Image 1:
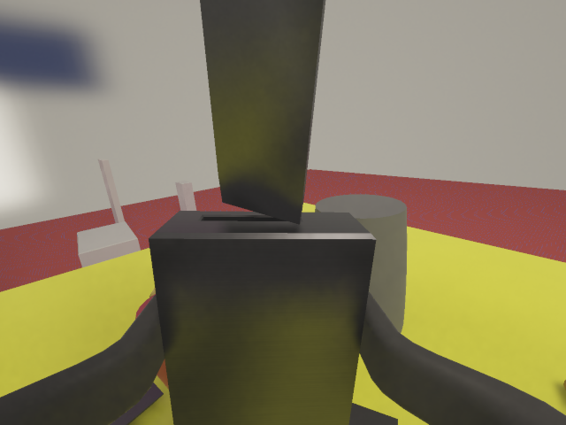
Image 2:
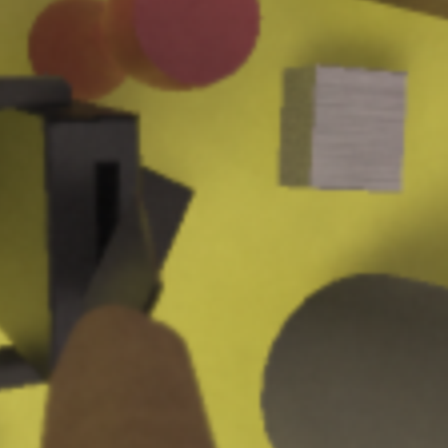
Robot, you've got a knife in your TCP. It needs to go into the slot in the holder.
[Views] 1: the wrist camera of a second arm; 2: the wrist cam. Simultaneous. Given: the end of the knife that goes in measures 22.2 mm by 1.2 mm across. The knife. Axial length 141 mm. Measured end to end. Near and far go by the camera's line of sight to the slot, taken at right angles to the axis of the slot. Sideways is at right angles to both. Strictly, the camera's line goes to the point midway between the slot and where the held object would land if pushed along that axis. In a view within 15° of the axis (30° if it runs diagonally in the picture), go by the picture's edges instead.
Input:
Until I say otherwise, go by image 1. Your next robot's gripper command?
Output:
Swing the knife's rear end 17° away from the camera, pivoting on its tip. Roll it 26° counterclockwise, as seen from its rear end. Move the knife 2.0 mm left. Then push it straight in.
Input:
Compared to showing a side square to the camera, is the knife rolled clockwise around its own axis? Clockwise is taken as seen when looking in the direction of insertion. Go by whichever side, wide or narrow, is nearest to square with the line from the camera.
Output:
yes
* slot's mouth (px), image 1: [251, 218]
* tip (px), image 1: [259, 212]
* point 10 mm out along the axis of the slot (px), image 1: [251, 179]
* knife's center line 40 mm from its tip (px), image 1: [258, 12]
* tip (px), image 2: [110, 245]
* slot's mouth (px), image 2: [108, 232]
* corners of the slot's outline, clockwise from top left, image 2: [96, 163], [117, 162], [121, 298], [99, 301]
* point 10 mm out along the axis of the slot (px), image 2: [126, 242]
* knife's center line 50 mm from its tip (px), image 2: [115, 319]
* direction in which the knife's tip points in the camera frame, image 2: [-0.09, -0.15, 0.99]
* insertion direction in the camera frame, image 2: [-0.37, -0.13, 0.92]
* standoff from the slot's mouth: 1.6 mm
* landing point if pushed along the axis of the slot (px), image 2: [107, 243]
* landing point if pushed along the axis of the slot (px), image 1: [259, 218]
